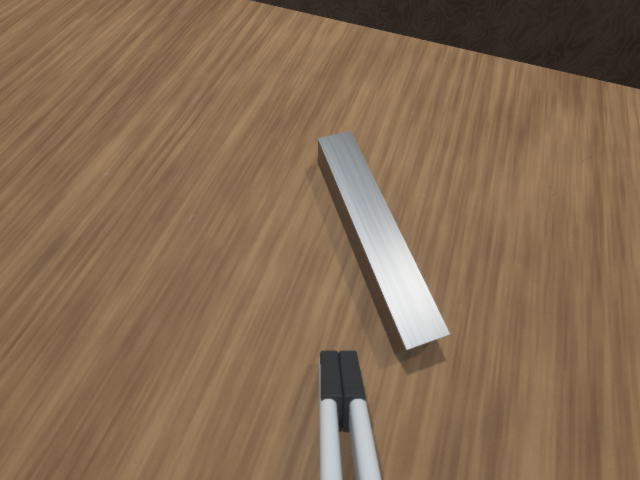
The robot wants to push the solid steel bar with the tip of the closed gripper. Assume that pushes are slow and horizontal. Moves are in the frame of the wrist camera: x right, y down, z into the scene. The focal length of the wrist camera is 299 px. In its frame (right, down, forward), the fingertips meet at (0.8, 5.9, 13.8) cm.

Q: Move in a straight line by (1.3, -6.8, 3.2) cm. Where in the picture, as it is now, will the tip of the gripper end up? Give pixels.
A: (358, 223)

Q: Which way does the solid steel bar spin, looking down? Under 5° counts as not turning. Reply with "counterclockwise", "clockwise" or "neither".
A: neither
